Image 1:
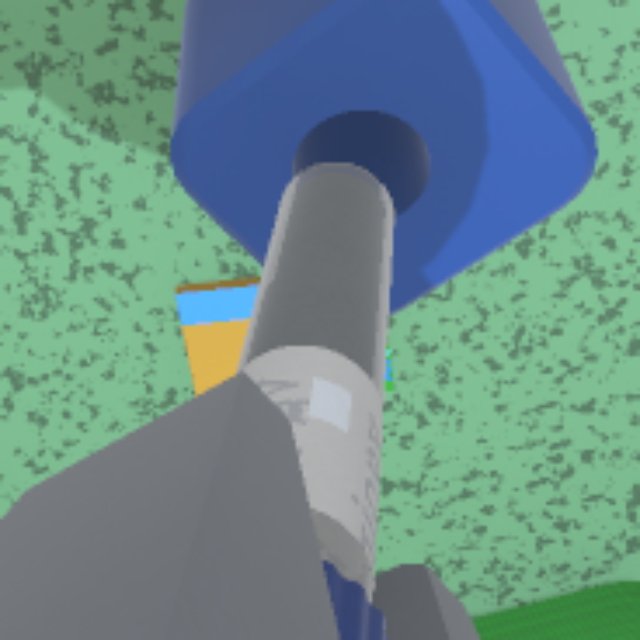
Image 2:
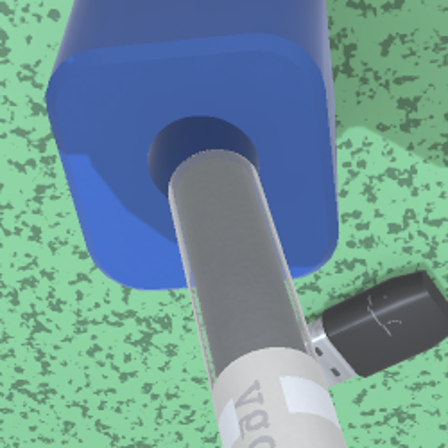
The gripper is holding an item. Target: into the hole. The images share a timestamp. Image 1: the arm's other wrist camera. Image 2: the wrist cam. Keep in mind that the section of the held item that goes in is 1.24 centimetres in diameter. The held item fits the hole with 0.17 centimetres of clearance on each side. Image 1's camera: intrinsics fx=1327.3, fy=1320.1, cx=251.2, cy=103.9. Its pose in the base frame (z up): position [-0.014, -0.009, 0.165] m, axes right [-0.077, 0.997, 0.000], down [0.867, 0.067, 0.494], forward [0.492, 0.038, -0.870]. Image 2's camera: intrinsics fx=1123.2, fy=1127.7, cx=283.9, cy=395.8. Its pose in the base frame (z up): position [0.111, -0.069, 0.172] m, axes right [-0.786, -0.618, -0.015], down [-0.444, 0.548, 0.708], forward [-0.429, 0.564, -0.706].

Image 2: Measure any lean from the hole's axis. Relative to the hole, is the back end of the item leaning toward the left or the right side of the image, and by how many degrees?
Toward the right side, 12 degrees

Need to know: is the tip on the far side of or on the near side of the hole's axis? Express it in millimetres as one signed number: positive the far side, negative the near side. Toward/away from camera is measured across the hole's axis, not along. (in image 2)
-2.8

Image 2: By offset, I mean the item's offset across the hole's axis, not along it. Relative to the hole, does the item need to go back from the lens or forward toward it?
Back from the lens, 2.8 mm.

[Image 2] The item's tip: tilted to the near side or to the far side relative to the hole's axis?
far side

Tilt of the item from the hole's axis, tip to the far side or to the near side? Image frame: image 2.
far side
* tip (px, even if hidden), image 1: (337, 211)
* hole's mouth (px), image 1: (361, 169)
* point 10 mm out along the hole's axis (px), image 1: (367, 219)
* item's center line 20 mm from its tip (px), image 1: (323, 297)
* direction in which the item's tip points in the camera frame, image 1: [0.12, -0.33, 0.93]
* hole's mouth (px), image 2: (203, 165)
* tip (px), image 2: (213, 185)
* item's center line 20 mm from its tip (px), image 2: (238, 278)
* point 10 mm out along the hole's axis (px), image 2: (198, 207)
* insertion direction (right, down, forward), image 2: [0.02, -0.71, 0.71]
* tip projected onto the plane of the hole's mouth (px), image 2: (216, 149)
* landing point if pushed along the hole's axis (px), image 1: (332, 167)

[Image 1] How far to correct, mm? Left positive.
-3.2 mm

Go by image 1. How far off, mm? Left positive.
3.2 mm
